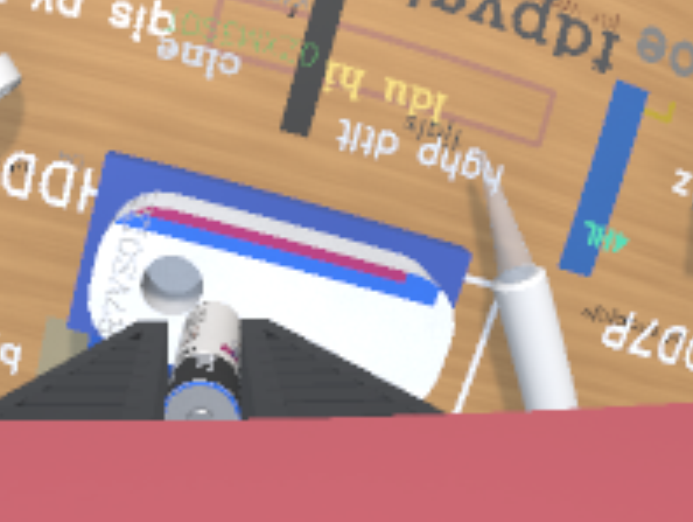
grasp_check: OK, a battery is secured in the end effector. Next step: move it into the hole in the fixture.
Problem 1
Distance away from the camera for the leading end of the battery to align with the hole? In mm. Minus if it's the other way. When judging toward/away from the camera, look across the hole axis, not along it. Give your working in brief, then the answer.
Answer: Leading end at (212, 328), hole at (171, 285)
Gap along the axis ≈ 16.1 mm
Pushed straight in, it lands at (213, 302)
Its miss has a component of 11.7 px away from the camera
Scale that way ≈ 4.81 px/mm
Offset = 11.7 / 4.81 = 2.4 mm
So: -2.4
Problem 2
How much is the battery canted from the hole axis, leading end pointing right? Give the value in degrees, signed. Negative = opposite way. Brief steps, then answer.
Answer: Leading end at (212, 328)
30 mm back along its center line: (205, 383)
If it were straight, that would be at (211, 394)
The difference has a component of 7.0 px left
At about 6.75 px/mm, that's 7.0 / 6.75 = 1.0 mm
Its back end leans asin(1.0 / 30) = 2° that way, so its leading end points right
So: 2
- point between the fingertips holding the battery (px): (203, 357)
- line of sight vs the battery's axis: 16 degrees
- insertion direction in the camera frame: [0.01, -0.31, 0.95]
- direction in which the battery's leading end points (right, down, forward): [0.04, -0.26, 0.97]
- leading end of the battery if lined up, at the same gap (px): (167, 310)
